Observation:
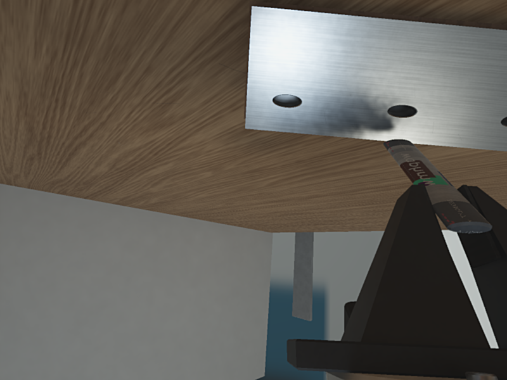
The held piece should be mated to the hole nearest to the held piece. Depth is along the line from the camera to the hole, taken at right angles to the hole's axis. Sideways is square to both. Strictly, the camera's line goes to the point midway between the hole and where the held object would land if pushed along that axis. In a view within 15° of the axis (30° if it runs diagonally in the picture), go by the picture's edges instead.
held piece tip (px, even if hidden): (396, 143)
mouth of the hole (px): (402, 111)
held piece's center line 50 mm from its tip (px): (463, 220)
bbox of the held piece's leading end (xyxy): [384, 139, 409, 146]
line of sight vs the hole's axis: 32°
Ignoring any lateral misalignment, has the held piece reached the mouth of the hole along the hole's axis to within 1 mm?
no
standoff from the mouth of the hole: 8 mm
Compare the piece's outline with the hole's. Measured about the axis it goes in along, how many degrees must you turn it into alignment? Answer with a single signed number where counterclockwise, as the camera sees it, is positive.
-4 degrees
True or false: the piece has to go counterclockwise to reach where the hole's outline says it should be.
False.
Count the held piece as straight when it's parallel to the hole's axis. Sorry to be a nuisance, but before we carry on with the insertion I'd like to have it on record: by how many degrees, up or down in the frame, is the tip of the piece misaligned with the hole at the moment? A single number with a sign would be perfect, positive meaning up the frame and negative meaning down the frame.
+2°
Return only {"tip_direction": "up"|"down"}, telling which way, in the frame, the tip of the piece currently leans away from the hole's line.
{"tip_direction": "up"}
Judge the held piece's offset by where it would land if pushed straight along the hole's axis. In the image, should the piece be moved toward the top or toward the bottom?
Top
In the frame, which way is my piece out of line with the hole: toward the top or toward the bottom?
bottom
